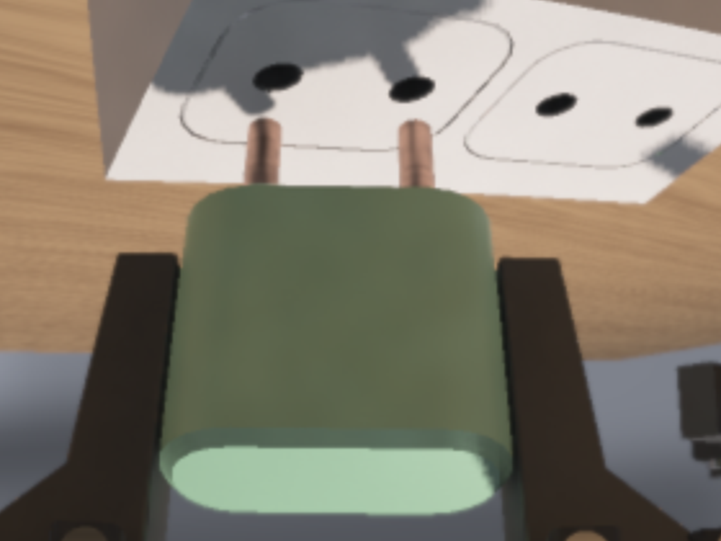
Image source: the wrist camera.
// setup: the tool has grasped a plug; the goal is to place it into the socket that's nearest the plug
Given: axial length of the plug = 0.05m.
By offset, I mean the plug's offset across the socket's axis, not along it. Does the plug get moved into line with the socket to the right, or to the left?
right
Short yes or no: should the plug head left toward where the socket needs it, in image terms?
No
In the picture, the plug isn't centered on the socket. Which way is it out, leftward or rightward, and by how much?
Leftward, 2 mm
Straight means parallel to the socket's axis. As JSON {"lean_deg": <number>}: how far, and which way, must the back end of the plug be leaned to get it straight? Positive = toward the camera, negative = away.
{"lean_deg": -17}
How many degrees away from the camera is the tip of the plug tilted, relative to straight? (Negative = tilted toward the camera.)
17°
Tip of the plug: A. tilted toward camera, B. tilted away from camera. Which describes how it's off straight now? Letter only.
B
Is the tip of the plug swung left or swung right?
It's swung right.
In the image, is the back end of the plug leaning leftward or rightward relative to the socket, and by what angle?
Leftward, 9°
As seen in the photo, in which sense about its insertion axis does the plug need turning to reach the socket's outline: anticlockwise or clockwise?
clockwise
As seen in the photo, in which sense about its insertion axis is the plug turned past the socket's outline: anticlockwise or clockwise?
anticlockwise
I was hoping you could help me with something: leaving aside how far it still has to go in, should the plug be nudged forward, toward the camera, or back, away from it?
forward
